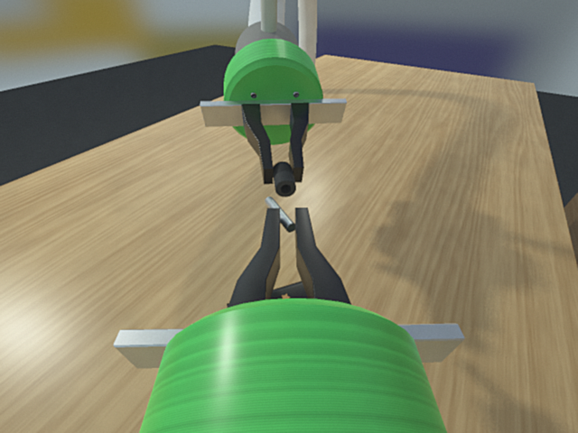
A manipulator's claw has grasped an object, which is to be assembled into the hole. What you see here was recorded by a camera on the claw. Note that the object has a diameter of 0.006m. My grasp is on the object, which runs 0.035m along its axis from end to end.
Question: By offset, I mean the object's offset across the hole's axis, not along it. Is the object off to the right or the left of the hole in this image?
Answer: The left
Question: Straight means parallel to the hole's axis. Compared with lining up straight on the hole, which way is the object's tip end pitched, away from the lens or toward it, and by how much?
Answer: Away from the lens, 8.6°
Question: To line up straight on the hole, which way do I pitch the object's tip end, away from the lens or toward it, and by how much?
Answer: Toward the lens, 8.6°
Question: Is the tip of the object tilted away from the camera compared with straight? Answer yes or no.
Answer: yes
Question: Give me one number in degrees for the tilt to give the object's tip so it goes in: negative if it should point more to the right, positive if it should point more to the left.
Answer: -18.0°
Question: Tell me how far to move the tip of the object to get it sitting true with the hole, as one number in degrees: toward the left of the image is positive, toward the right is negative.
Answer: -18.0°
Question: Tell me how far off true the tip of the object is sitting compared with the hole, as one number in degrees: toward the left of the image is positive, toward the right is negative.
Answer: 18.0°
